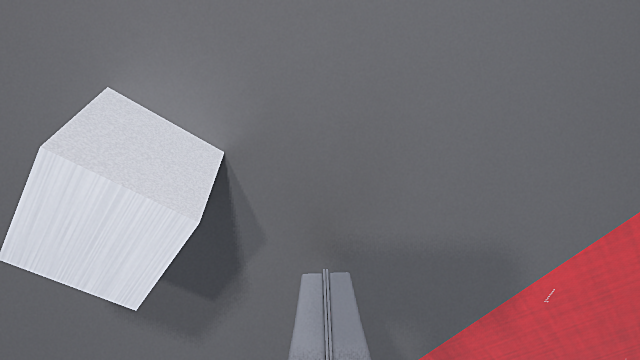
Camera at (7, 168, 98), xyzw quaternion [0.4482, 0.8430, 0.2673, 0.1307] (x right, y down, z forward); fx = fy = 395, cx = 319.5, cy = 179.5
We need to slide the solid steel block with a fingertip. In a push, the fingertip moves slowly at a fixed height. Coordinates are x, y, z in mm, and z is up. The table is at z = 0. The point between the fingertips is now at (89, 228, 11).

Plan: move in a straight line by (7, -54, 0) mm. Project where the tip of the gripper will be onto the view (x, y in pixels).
(158, 230)

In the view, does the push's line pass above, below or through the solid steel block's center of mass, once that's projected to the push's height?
Below it

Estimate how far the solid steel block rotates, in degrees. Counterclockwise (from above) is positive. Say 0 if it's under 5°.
-24
